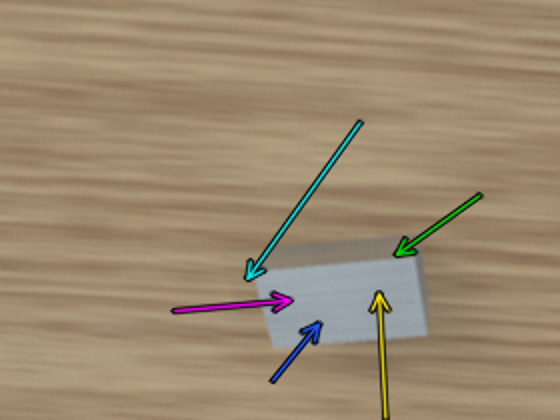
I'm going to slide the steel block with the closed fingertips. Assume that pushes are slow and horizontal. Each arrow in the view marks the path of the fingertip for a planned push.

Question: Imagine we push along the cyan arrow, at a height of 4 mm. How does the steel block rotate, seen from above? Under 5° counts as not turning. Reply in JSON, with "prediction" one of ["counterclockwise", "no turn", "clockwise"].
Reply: {"prediction": "counterclockwise"}
